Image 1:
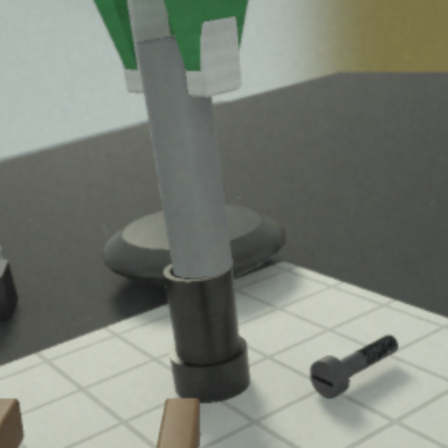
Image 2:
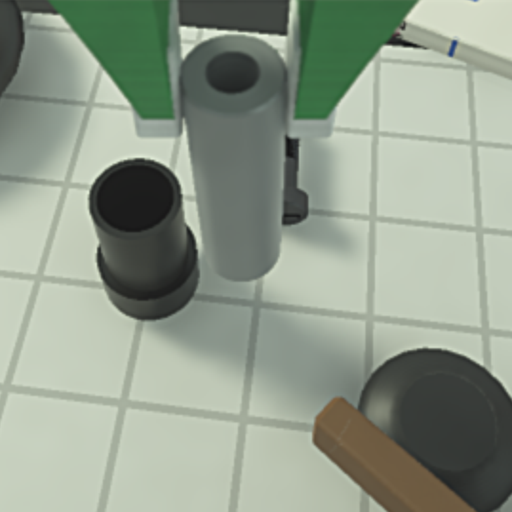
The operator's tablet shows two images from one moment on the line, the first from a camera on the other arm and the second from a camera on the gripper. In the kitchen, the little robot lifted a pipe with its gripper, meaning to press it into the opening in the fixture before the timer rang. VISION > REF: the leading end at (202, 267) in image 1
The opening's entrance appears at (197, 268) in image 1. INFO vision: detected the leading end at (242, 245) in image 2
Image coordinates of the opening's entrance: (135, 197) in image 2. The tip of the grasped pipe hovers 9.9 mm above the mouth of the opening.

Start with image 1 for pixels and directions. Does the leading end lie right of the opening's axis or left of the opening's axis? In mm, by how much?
Right, 1 mm
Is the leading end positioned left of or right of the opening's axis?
Right
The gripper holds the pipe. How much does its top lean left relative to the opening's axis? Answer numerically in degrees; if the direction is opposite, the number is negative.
1
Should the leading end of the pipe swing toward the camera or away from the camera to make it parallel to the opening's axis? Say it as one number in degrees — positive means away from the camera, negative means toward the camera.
1
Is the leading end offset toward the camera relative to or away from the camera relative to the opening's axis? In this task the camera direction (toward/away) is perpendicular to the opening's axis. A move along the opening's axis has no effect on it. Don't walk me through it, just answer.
Toward
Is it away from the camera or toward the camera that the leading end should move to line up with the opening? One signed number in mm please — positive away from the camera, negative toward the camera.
27
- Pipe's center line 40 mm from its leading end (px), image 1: (176, 84)
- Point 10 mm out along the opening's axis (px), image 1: (193, 232)
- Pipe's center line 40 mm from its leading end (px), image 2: (234, 112)
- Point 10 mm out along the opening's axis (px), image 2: (129, 170)
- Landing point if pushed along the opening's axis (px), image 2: (241, 269)
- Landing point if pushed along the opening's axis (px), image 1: (207, 305)
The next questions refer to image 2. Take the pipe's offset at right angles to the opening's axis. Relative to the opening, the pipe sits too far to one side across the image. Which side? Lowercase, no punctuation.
right
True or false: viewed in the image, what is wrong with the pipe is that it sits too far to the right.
True
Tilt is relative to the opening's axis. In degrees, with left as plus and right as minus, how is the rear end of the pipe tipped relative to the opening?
+2°
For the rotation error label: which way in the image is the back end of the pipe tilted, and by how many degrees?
Left, 2°
